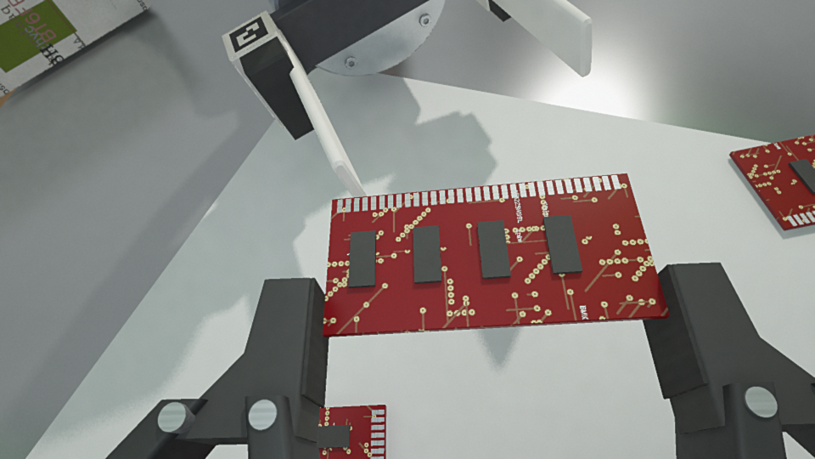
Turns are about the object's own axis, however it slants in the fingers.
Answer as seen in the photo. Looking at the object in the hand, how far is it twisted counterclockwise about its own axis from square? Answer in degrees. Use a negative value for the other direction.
4.6
